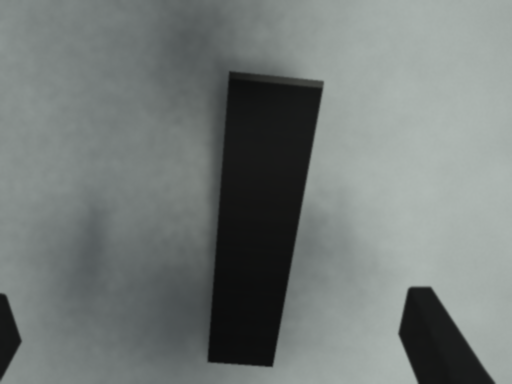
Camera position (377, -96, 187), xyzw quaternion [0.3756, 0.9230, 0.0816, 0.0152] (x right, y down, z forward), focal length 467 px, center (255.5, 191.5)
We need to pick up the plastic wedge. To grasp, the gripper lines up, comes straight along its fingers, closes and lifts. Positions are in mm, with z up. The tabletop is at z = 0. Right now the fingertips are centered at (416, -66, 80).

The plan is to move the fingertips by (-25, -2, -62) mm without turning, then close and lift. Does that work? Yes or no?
Yes

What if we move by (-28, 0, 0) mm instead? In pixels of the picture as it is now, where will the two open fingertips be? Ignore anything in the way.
(95, 238) and (490, 233)

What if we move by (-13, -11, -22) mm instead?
(51, 228) and (383, 224)

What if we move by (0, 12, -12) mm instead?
(70, 328) and (415, 322)
